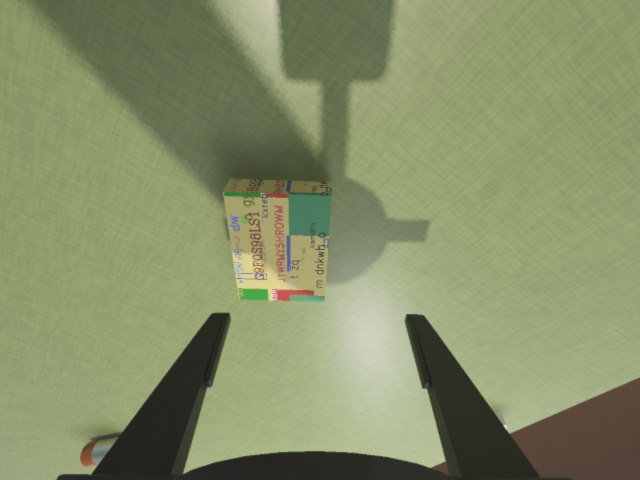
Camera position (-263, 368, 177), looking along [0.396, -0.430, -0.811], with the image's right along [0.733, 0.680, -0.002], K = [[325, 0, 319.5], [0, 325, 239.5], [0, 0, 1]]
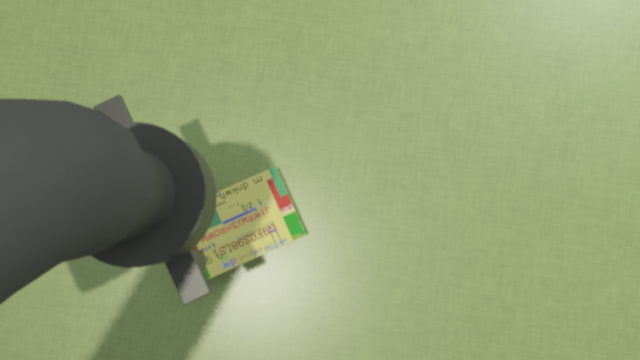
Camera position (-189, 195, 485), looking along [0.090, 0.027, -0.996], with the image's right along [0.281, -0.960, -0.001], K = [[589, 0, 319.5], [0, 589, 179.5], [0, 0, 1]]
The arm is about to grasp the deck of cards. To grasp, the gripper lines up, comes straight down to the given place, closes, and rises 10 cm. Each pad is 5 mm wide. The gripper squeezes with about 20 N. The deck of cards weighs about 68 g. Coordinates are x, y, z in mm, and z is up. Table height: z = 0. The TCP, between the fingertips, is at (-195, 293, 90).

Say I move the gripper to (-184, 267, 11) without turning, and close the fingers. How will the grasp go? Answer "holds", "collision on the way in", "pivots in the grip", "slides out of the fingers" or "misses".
collision on the way in
